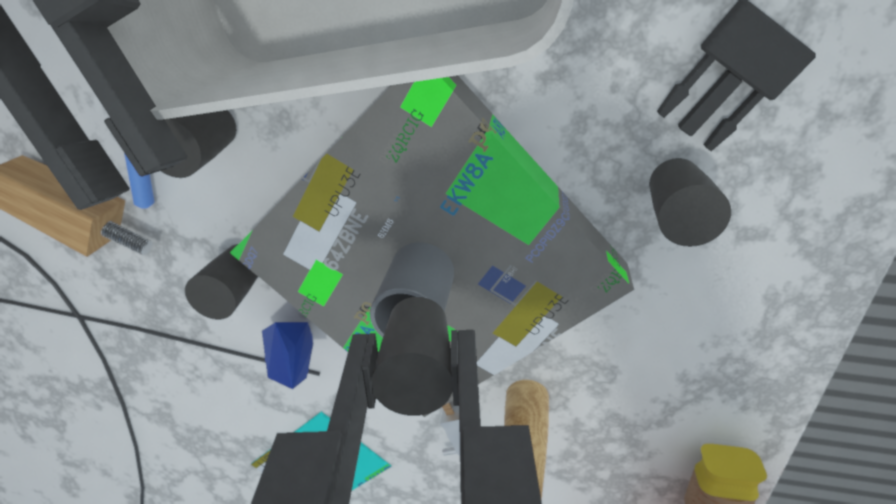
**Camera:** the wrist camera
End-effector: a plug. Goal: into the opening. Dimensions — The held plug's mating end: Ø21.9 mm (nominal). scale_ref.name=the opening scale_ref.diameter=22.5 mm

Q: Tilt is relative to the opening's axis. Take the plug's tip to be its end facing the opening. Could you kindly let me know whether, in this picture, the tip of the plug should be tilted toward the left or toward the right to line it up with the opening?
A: The tip should be tilted toward the right.
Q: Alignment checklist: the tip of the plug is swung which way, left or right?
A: left
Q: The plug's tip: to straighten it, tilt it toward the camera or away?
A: Toward, by 4°.
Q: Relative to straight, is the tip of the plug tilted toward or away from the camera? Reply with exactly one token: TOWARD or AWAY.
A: AWAY
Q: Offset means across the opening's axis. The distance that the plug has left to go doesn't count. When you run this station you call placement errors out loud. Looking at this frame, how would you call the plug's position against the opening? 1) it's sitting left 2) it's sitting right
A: 2
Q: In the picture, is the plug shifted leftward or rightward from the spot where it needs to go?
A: It's shifted rightward.
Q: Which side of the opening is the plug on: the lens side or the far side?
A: the lens side
